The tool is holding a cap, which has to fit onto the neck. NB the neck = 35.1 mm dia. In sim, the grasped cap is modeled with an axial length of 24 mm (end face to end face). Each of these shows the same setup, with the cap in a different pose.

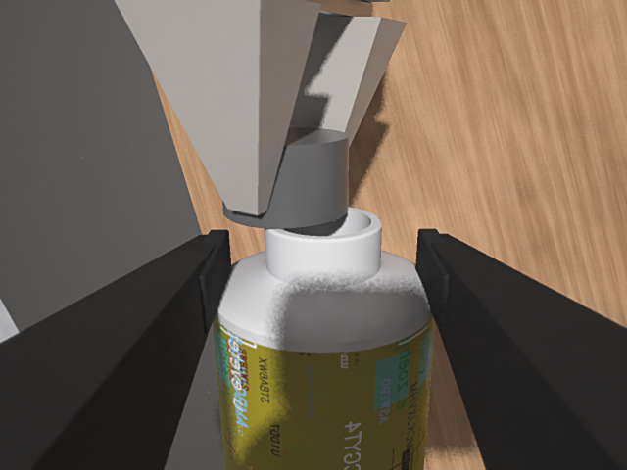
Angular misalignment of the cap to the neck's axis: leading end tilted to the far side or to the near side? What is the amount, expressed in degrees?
0°
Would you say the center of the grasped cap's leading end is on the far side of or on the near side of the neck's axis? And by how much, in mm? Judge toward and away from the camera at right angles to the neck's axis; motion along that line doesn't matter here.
Far side, 11.6 mm
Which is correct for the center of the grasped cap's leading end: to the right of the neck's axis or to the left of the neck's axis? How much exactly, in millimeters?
Left, 11.5 mm

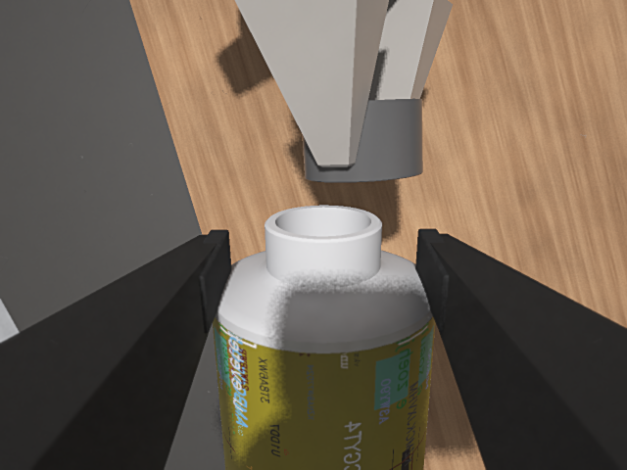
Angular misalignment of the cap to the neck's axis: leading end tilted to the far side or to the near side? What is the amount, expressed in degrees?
Near side, 6°
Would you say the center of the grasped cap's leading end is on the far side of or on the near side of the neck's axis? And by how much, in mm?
Far side, 24.7 mm
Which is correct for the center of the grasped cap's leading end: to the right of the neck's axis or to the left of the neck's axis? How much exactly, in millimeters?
Right, 12.6 mm

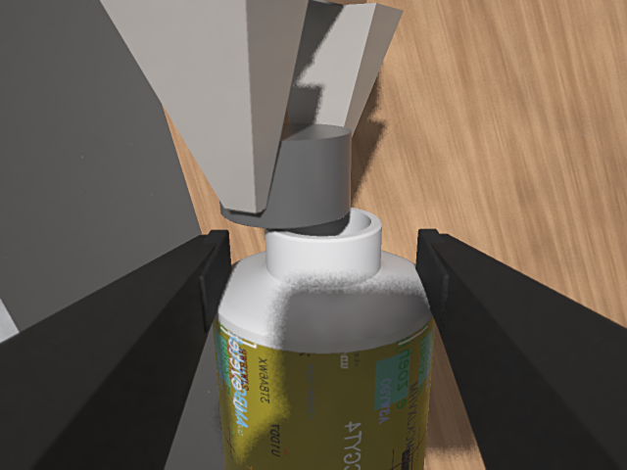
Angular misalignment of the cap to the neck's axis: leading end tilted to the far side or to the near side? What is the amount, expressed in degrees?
0°
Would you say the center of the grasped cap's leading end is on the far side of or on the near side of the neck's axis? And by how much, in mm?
Far side, 5.5 mm
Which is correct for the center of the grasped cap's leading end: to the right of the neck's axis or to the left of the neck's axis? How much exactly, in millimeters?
Left, 11.3 mm

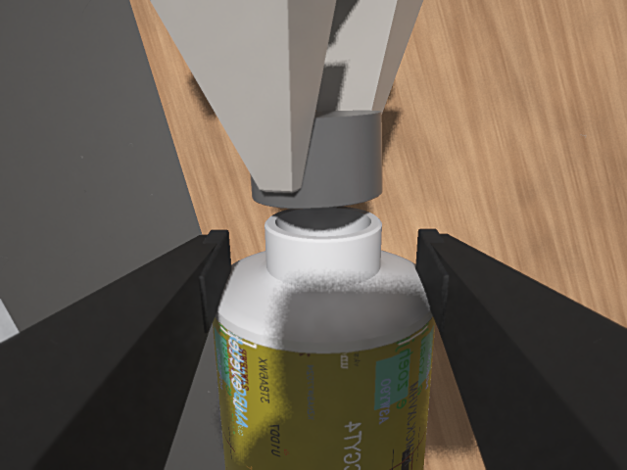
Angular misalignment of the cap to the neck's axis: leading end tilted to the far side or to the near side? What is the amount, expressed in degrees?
Near side, 3°
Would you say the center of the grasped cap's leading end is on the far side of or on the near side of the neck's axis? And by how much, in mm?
Far side, 5.9 mm
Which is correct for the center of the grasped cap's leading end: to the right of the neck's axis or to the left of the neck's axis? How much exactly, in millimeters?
Left, 1.7 mm

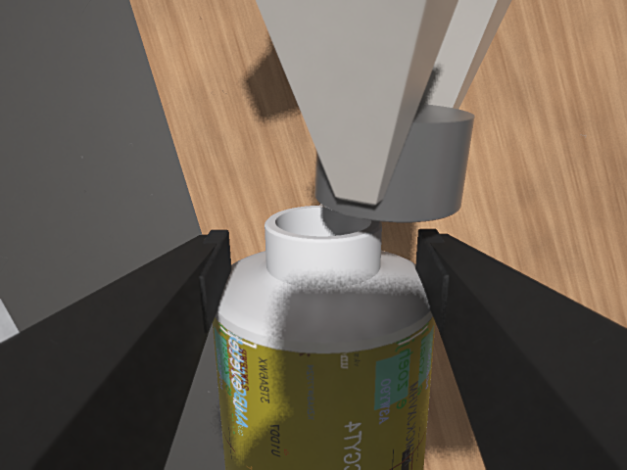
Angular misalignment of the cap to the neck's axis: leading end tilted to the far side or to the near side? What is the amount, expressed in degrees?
Far side, 2°
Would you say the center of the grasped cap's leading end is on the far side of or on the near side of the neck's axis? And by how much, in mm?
Near side, 8.2 mm
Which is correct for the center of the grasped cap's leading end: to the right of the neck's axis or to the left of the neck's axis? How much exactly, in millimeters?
Right, 18.1 mm

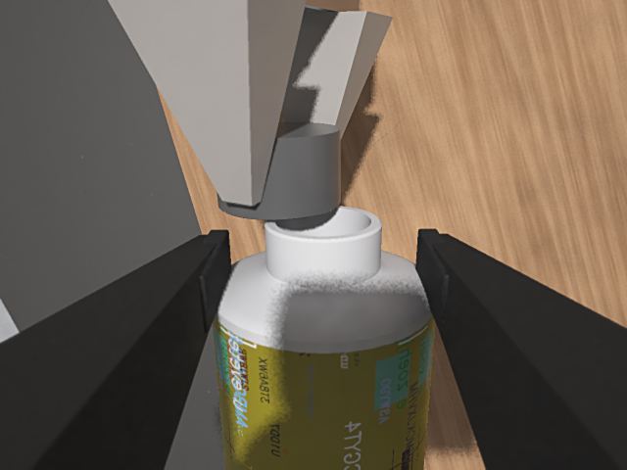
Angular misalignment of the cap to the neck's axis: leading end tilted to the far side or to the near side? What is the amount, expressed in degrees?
0°
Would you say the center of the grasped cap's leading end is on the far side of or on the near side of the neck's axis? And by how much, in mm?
Far side, 15.7 mm
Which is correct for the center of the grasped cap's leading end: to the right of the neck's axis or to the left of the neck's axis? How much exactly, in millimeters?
Left, 13.5 mm

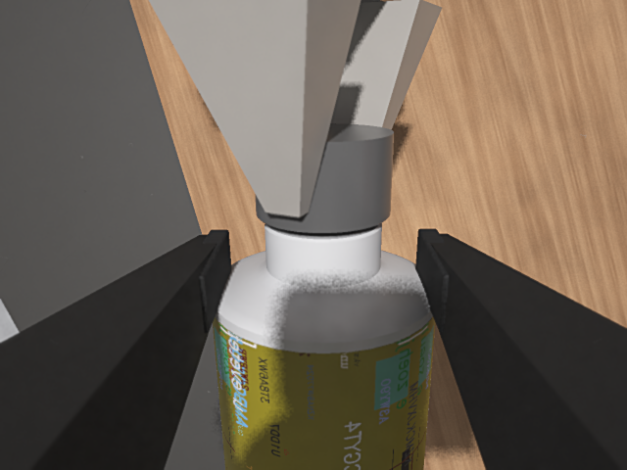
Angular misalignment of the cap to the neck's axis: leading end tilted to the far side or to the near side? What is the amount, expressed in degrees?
0°
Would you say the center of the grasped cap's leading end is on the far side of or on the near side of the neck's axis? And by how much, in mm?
0.0 mm
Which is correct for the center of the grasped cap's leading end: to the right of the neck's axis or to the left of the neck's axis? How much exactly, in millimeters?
0.0 mm

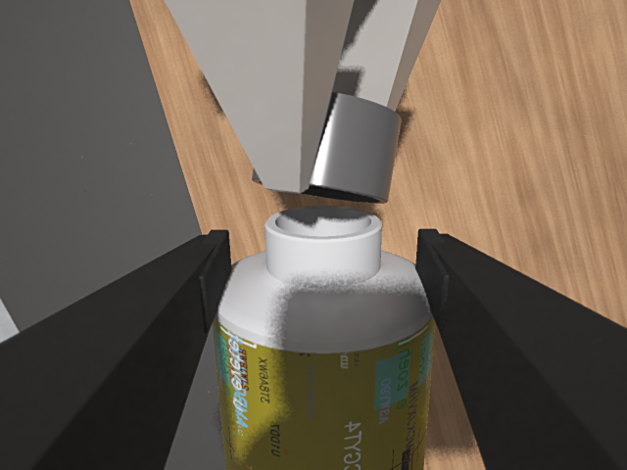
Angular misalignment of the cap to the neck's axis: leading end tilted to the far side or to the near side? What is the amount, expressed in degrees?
Near side, 19°
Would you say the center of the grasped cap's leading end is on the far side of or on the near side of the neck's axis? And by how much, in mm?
Near side, 2.0 mm
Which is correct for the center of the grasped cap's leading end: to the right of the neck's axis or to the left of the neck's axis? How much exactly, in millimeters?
Left, 1.0 mm
